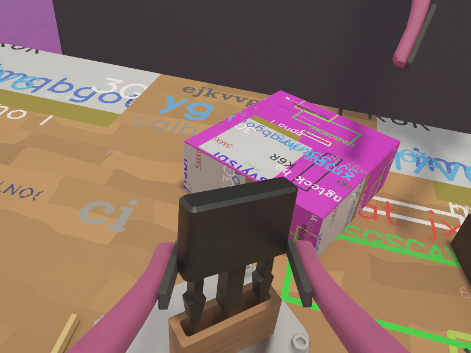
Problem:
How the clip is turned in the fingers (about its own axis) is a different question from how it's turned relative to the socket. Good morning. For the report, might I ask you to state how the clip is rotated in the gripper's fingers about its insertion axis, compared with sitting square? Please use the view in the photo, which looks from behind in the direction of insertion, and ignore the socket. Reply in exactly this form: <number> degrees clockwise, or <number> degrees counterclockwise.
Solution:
29 degrees counterclockwise
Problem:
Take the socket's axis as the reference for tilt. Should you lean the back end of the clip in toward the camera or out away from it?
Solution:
toward
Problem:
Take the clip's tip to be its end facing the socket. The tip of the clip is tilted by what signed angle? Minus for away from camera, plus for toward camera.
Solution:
+11°
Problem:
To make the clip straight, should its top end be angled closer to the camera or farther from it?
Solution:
It should be angled closer to the camera.
